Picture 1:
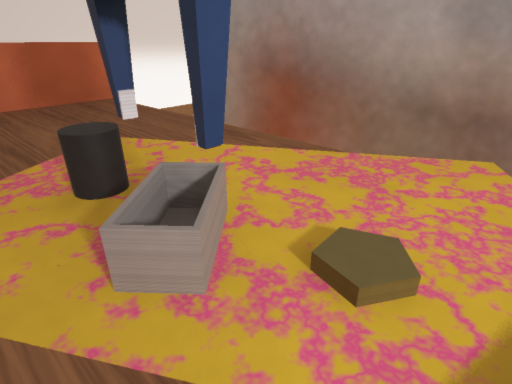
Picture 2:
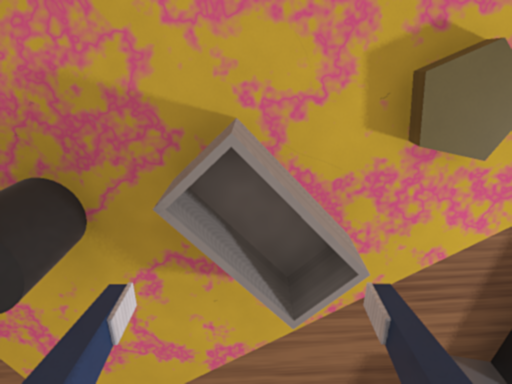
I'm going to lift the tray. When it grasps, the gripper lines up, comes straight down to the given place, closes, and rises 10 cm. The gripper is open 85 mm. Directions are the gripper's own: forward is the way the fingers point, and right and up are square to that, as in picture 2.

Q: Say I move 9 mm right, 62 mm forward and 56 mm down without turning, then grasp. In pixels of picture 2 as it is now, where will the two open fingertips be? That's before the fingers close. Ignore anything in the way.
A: [197, 300] and [336, 300]

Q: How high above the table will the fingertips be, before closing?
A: 15 mm

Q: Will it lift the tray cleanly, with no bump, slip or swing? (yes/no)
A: no

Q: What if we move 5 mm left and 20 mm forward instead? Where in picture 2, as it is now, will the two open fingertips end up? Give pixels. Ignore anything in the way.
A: [138, 263] and [337, 262]

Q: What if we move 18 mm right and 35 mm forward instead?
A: [198, 245] and [379, 244]

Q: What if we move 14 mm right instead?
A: [174, 293] and [403, 293]

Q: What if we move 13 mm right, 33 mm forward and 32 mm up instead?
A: [182, 180] and [380, 180]
